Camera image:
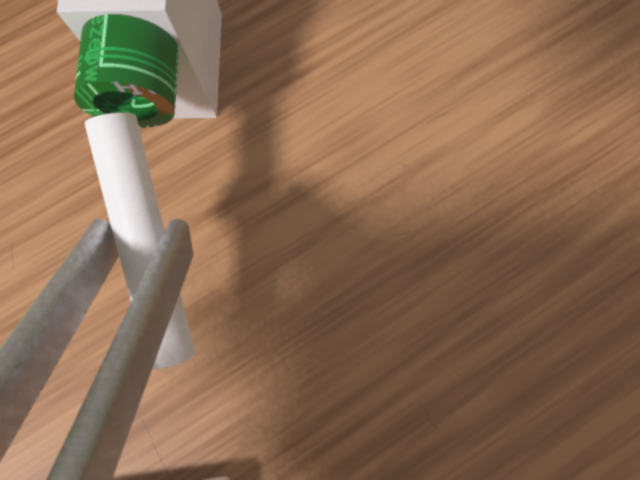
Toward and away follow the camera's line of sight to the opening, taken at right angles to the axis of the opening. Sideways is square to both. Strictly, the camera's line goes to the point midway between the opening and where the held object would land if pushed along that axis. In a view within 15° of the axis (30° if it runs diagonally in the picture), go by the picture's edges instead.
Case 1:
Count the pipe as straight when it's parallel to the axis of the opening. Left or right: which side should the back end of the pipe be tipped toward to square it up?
Left
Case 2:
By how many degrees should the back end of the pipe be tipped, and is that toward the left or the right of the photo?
19°, toward the left.
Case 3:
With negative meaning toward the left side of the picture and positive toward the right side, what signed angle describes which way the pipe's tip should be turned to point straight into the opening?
+19°
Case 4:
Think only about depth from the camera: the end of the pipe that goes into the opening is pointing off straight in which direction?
Toward the camera
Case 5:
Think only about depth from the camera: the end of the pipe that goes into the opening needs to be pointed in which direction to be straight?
Away from the camera
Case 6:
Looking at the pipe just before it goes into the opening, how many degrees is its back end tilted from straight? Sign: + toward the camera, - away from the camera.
-11°
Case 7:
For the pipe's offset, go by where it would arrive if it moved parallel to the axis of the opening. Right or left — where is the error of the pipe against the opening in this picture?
Left
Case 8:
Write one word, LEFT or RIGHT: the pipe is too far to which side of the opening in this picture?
LEFT
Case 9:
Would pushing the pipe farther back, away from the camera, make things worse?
No
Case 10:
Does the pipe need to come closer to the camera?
No.
